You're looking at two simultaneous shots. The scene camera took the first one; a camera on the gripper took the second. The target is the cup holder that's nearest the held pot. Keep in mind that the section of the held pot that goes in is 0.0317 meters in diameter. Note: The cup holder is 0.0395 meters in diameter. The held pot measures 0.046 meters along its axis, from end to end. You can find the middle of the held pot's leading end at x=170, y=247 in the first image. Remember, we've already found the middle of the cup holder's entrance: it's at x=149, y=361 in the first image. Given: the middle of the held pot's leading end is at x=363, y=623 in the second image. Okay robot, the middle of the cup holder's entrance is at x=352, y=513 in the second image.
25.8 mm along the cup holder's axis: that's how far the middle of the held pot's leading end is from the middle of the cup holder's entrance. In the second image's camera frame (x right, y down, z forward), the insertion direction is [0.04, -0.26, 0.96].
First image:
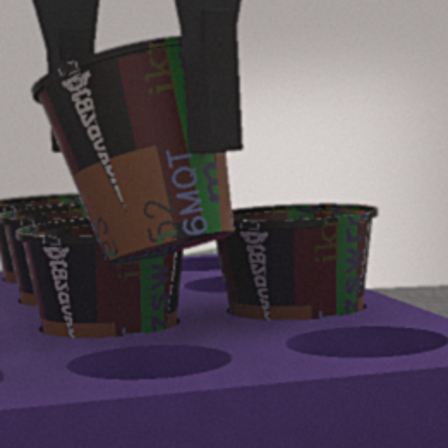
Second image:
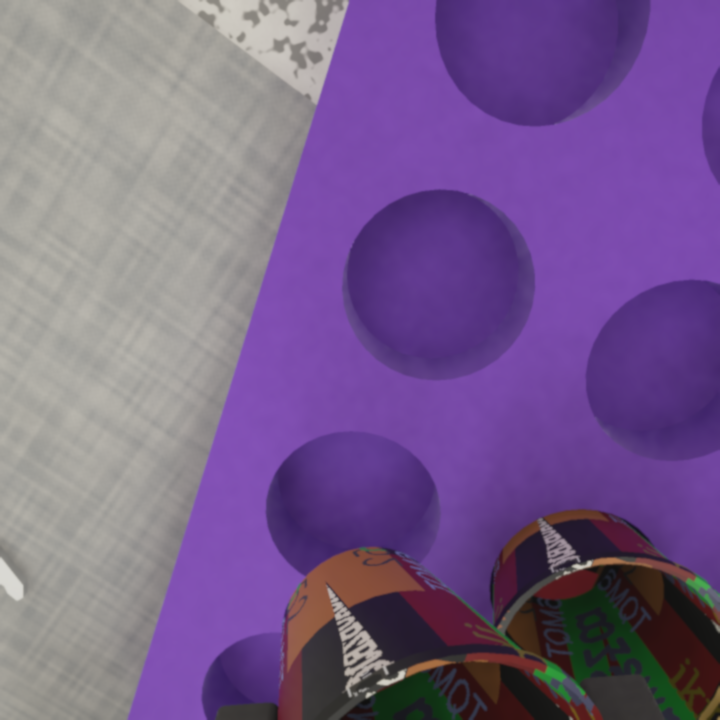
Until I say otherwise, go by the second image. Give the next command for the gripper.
Tilt the held pot's tail end 15.6° left and 4.2° away from the camera, pivoting on its leading end. Move the held pot 4 mm left and 10 mm toward the camera. Then slide it straight in.
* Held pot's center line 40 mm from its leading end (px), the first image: x=131, y=91
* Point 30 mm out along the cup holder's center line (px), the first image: x=142, y=235
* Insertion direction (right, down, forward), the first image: [0.06, 1.00, 0.03]
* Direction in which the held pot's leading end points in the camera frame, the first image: [0.23, 0.95, -0.18]
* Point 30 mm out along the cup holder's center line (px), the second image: x=345, y=590
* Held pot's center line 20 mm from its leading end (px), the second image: x=392, y=691
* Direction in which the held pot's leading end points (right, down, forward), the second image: [-0.24, -0.20, 0.95]
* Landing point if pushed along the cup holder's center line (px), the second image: x=367, y=552
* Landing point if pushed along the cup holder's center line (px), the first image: x=176, y=353

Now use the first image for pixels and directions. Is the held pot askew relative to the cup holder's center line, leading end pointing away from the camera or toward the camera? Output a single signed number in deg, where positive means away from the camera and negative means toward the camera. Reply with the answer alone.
-12.2

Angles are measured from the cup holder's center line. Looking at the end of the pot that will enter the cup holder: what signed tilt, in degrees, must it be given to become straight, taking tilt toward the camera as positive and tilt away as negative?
-12.2°
